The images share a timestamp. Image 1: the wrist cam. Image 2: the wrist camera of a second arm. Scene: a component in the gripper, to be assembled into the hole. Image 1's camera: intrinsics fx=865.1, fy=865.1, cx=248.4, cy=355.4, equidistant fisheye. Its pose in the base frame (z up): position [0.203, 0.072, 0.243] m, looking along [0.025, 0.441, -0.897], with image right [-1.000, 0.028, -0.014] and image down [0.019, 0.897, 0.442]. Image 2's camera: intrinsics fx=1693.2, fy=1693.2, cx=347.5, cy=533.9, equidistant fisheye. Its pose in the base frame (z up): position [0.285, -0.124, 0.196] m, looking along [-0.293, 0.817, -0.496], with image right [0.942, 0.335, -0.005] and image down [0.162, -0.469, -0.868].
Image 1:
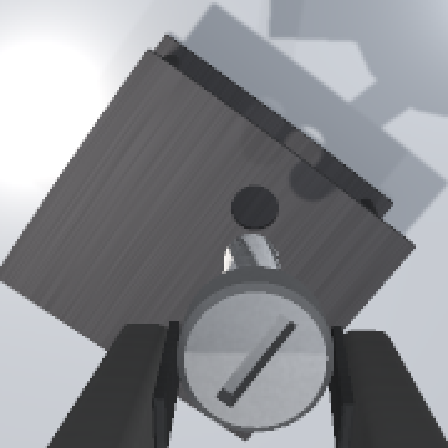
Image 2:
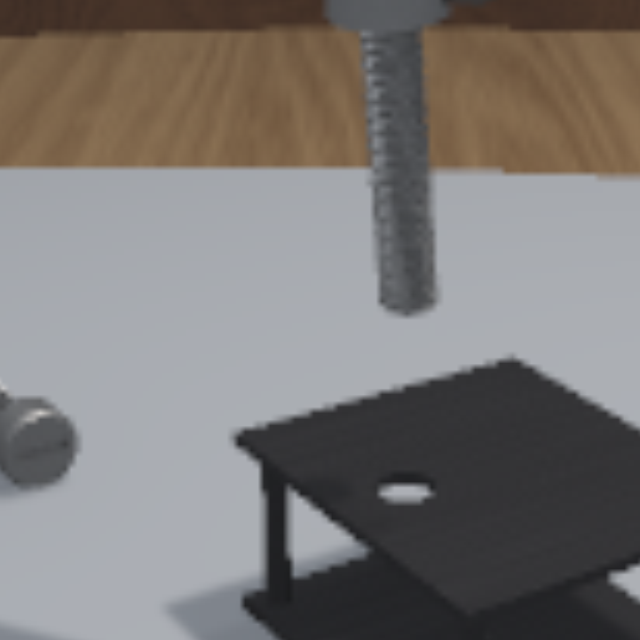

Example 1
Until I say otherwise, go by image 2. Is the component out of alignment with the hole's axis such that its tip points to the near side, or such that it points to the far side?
far side
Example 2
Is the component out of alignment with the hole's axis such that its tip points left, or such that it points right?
right
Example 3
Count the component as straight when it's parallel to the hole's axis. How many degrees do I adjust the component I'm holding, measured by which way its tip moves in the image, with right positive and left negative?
-4°
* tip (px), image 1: (251, 258)
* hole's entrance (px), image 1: (254, 208)
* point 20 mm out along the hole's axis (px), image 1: (254, 235)
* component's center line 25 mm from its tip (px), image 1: (252, 290)
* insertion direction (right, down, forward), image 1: [0.01, -0.44, 0.90]
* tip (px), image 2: (408, 302)
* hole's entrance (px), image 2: (405, 486)
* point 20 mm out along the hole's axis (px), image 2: (406, 383)
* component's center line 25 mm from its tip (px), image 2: (399, 166)
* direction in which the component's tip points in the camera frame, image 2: [0.08, 0.80, 0.60]
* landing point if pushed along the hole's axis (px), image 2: (406, 488)
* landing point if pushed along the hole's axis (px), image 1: (253, 205)
